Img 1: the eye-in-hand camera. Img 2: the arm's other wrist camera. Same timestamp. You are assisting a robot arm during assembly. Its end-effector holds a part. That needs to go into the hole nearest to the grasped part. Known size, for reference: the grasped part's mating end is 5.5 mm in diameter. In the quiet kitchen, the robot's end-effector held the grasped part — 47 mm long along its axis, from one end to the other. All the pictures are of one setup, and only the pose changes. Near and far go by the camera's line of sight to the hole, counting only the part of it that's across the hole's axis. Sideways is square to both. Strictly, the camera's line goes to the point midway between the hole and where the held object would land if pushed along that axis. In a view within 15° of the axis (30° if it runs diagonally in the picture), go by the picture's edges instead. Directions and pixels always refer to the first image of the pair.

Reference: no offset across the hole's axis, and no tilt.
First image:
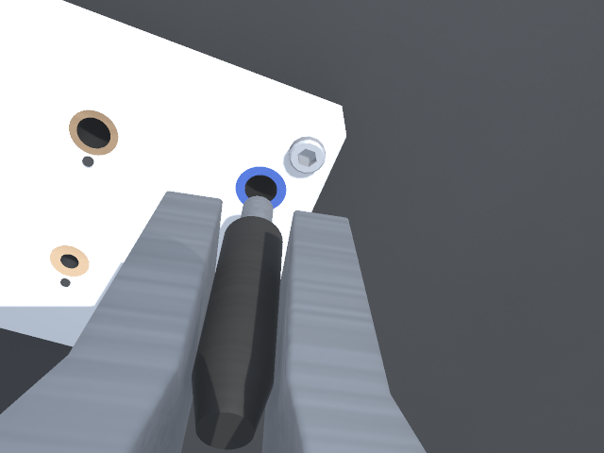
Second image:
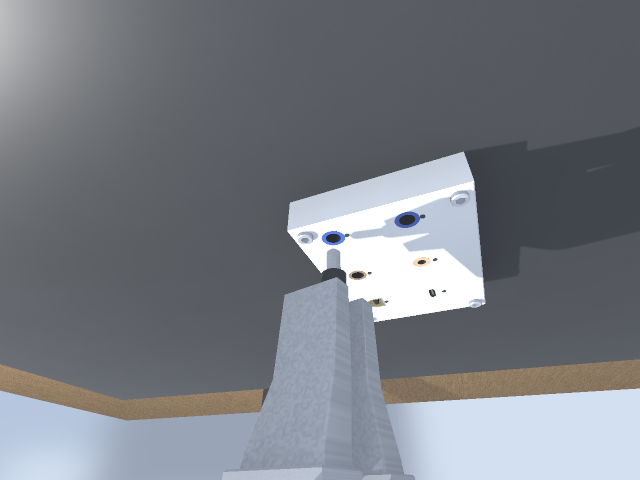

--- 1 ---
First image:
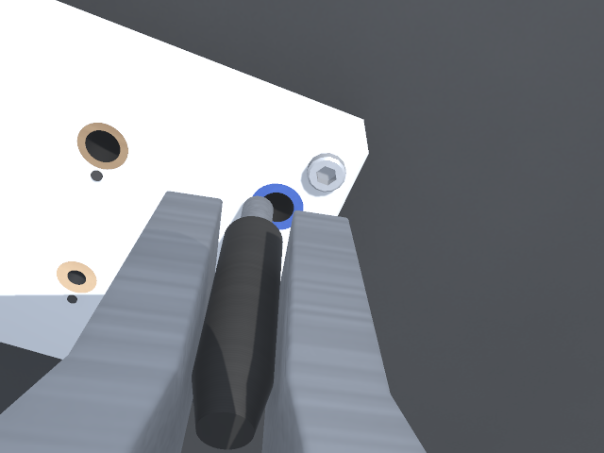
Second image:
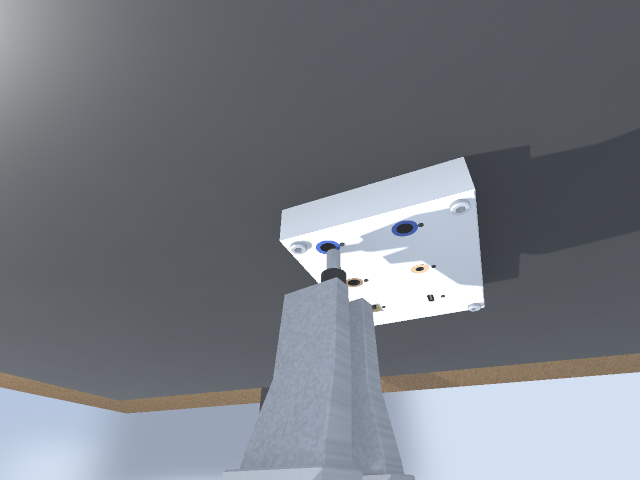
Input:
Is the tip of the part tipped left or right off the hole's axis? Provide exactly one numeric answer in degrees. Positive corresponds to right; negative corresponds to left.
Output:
-1.9
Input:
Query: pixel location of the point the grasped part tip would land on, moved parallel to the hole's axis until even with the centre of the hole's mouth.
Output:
(258, 206)

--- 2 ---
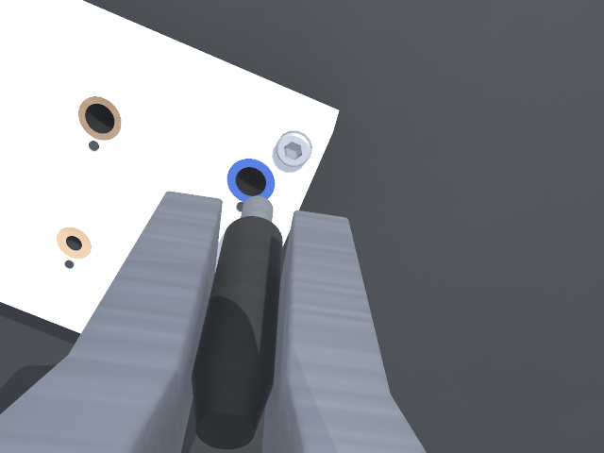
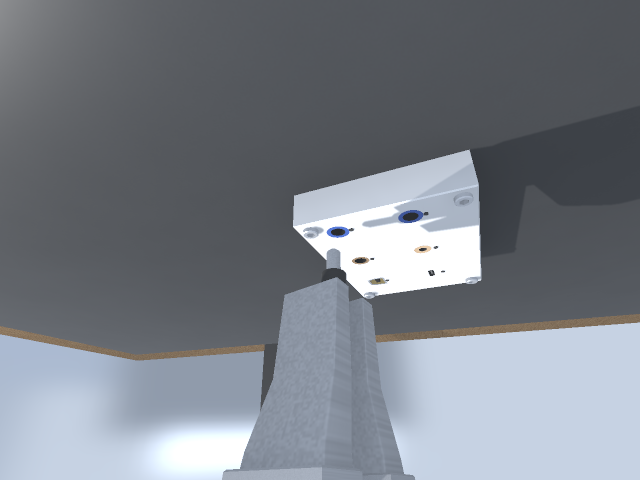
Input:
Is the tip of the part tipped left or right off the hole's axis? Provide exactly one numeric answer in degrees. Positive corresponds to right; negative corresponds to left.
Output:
-9.1
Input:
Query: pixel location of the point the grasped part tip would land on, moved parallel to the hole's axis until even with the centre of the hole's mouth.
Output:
(269, 184)

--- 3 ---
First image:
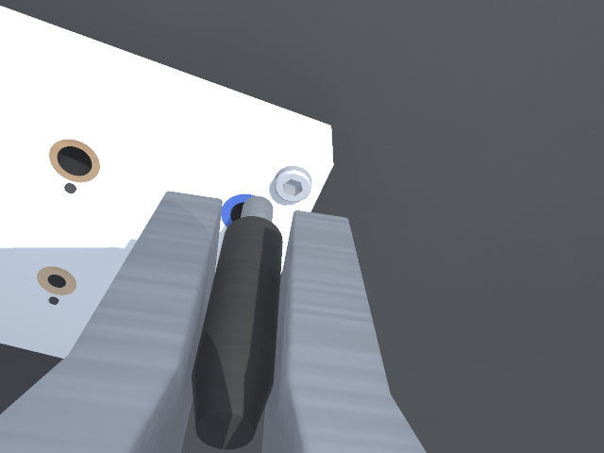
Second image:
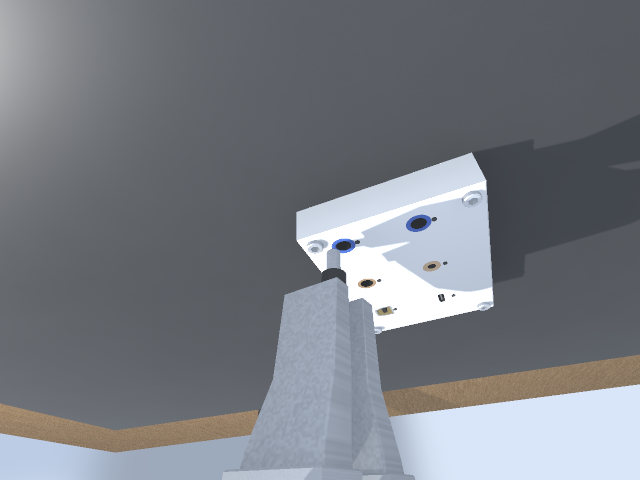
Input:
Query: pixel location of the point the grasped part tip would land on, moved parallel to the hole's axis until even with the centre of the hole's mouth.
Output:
(259, 200)

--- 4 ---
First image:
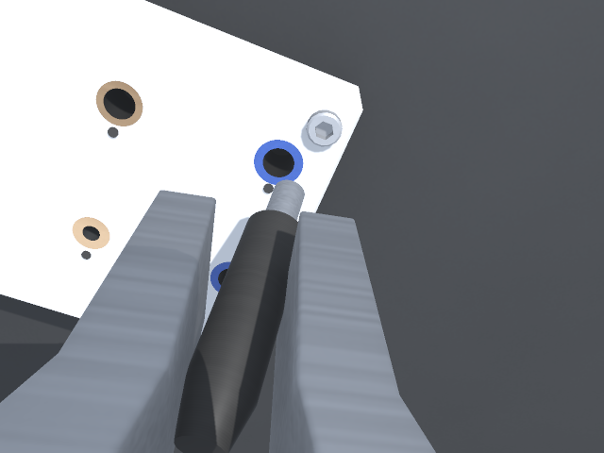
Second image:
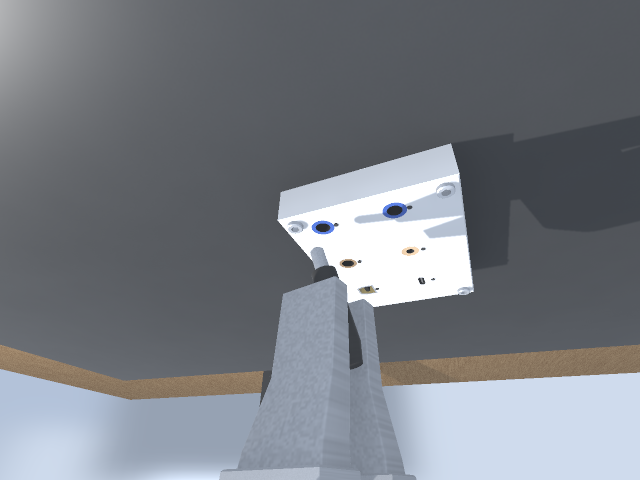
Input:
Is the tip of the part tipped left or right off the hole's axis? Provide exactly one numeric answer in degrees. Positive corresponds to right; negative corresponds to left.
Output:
7.6
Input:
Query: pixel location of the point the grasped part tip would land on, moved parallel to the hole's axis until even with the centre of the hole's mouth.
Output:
(293, 161)
